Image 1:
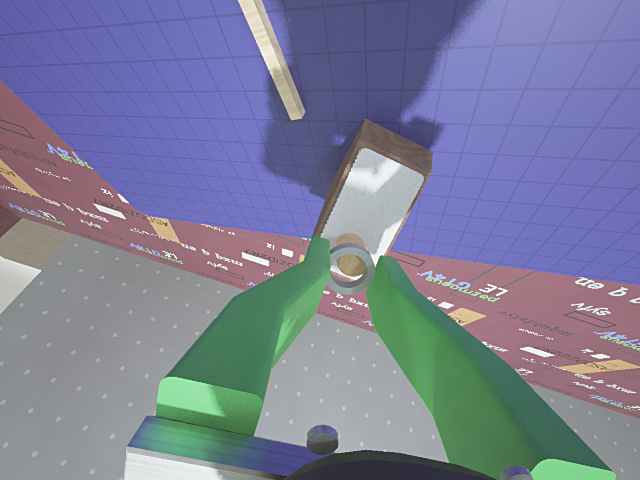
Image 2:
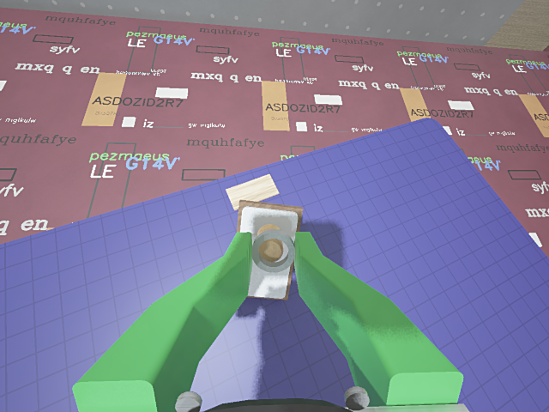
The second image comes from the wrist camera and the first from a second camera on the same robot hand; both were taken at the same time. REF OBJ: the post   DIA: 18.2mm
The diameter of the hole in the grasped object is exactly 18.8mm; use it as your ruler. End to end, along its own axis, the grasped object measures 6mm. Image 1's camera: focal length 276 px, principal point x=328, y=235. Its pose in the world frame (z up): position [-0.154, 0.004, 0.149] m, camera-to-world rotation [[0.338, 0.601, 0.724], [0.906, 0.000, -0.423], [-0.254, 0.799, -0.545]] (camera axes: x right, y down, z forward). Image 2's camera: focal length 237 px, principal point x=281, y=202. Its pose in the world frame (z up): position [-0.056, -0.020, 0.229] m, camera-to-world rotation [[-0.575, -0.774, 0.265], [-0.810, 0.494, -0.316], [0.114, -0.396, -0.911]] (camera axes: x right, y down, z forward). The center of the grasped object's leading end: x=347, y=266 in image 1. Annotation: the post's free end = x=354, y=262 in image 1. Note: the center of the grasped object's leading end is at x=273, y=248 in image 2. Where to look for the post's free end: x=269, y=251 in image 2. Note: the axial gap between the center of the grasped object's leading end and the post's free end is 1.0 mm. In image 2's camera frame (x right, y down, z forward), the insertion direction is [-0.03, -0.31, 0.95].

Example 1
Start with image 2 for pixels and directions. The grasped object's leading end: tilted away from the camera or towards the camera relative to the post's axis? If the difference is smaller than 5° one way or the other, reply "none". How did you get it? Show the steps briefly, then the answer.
If it were straight, the grasped object would be seen about 29° from end-on
It's seen about 26° from end-on
Its tail end leans 29 - 26 = 3° towards the camera, so its leading end points away from the camera
So: none
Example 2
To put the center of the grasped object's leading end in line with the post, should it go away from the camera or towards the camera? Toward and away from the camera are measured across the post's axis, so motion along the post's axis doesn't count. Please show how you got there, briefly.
Image 2: leading end at x=273, y=248, post at x=269, y=251
Image 1: leading end at x=347, y=266, post at x=354, y=262
Let g be the gap along the axis, d the offset away from image 2's camera, and s the offset to the right in image 2
s ≈ 2.7 mm
In image 2 it looks -1.9 mm out along the axis: 0.5 g + 0.87 d - 0.02 s = -1.9
In image 1 it looks 1.0 mm out along the axis: 0.4 g - 0.76 d - 0.52 s = 1.0
Solving: g = 0.9 mm, d = -2.7 mm
So: away
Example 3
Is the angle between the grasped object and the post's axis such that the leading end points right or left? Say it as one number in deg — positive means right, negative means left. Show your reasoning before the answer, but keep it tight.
Leading end at x=273, y=248
10 mm back along its center line: x=273, y=256
If it were straight, that would be at x=273, y=257
The difference has a component of 0.6 px left
At about 1.7 px/mm, that's 0.6 / 1.7 = 0.4 mm
Its tail end leans asin(0.4 / 10) = 2° that way, so its leading end points right
So: 2
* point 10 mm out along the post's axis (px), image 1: x=356, y=270
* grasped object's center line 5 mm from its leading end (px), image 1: x=348, y=270
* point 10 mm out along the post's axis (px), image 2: x=268, y=260
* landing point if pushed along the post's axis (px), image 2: x=273, y=248
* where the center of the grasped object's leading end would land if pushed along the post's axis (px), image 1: x=347, y=265
